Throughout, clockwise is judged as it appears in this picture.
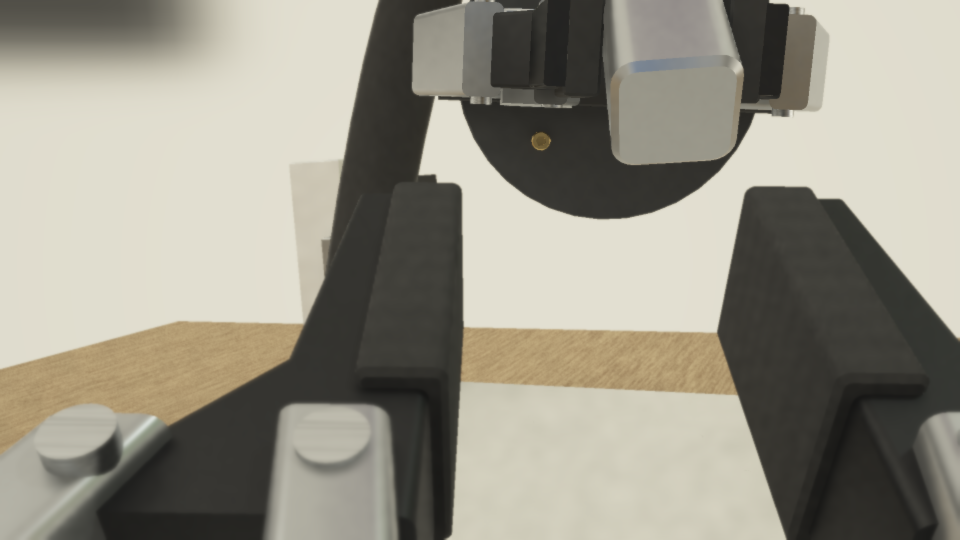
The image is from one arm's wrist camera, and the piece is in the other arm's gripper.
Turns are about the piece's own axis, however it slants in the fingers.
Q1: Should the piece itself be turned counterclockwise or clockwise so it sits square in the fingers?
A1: Clockwise

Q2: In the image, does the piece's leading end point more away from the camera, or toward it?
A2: Toward

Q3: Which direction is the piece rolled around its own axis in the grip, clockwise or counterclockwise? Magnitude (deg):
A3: 8° counterclockwise
